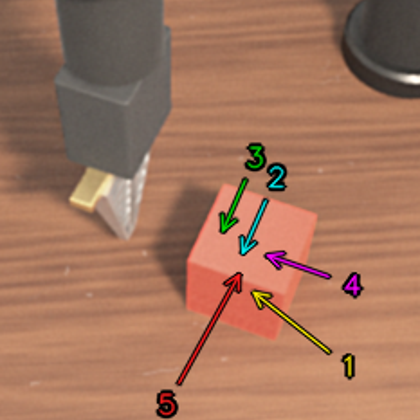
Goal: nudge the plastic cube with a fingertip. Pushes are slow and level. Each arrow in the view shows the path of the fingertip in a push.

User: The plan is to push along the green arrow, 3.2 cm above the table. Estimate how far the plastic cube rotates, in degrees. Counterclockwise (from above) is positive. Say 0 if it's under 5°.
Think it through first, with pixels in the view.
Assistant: The push goes from (245, 180) to (223, 230).
In the view, it goes mostly down.
The center of mass is at (249, 263). Projected to the push's height, it's at (250, 258).
The push's line passes left of the center of mass.
Pushing down, left of the center of mass, turns it counterclockwise.
Answer: 28
